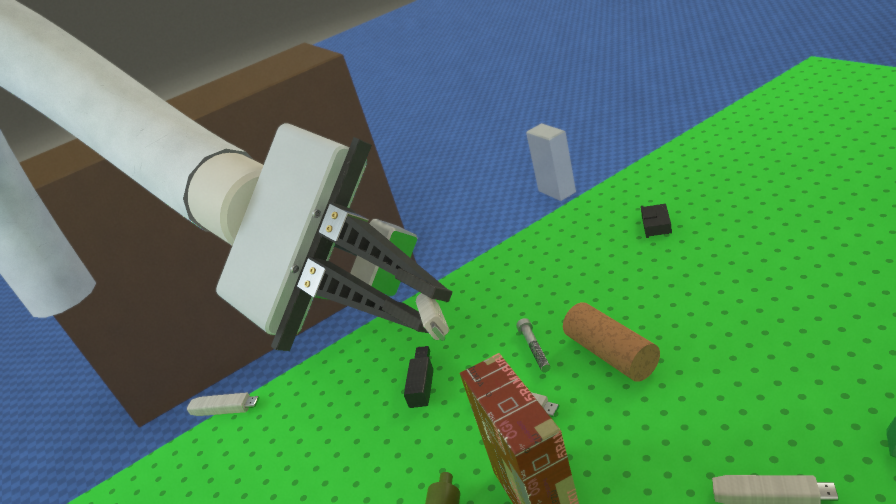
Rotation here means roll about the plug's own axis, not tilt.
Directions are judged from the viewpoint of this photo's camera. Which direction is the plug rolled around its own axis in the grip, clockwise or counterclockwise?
clockwise

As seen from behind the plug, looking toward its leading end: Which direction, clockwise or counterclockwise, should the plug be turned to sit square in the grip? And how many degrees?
clockwise, 29 degrees

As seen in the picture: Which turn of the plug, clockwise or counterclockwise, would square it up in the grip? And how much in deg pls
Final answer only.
counterclockwise, 29 degrees

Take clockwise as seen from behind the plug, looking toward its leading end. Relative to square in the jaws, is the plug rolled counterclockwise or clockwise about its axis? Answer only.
counterclockwise
